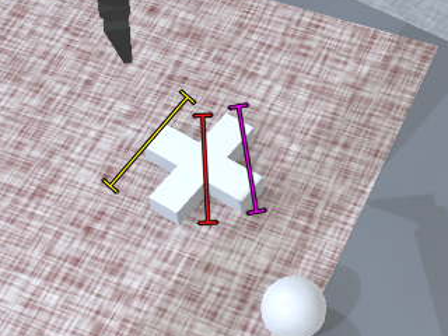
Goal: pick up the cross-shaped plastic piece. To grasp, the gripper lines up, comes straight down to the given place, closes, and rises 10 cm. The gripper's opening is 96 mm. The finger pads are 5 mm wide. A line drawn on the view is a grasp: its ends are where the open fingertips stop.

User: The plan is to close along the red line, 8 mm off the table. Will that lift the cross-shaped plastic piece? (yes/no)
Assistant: yes
